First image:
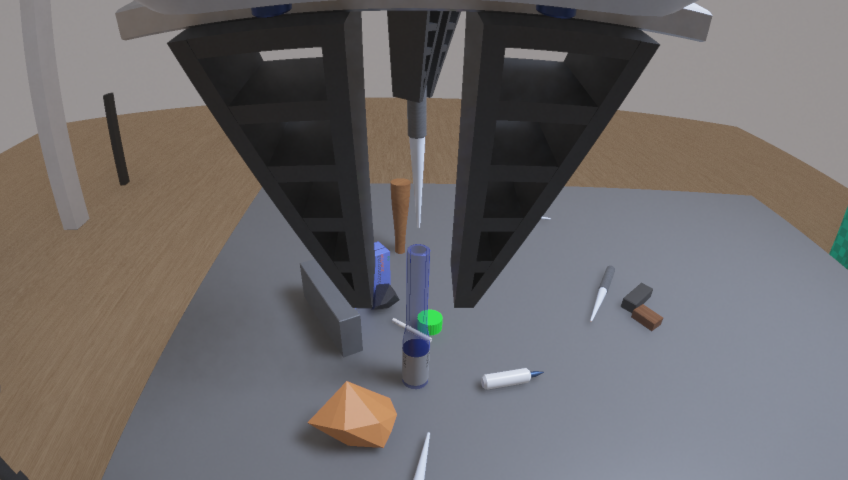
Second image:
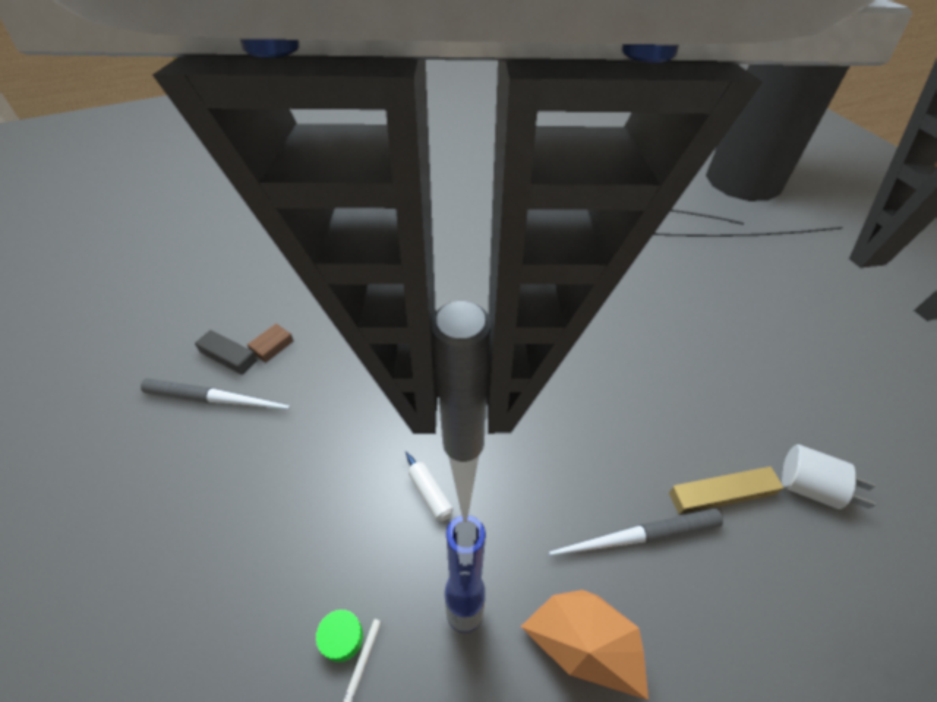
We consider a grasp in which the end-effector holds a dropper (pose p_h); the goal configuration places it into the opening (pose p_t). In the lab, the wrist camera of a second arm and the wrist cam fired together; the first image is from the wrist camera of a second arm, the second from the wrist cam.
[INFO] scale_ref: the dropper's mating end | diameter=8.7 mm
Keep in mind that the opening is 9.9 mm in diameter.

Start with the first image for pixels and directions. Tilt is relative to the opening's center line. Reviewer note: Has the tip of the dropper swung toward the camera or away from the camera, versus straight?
The tip has swung 2° toward the camera.

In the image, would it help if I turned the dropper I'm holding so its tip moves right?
No

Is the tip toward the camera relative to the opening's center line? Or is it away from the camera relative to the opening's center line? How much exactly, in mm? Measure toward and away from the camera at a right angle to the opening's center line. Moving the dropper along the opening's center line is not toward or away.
away, 0.5 mm

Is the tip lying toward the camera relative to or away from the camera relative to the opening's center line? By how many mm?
away, 0.5 mm
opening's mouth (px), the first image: (418, 249)
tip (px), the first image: (418, 227)
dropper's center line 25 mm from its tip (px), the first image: (417, 187)
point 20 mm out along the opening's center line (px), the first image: (419, 220)
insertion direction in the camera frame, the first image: [-0.03, 0.87, 0.49]
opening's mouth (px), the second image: (465, 533)
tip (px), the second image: (465, 519)
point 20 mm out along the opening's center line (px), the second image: (466, 511)
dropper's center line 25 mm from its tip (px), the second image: (464, 490)
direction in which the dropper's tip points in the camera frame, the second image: [-0.01, 0.59, 0.80]
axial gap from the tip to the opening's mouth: 14.9 mm
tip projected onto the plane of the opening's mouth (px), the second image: (464, 535)
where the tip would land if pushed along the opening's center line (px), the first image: (417, 249)

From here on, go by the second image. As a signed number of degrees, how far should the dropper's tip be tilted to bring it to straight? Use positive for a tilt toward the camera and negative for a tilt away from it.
+3°
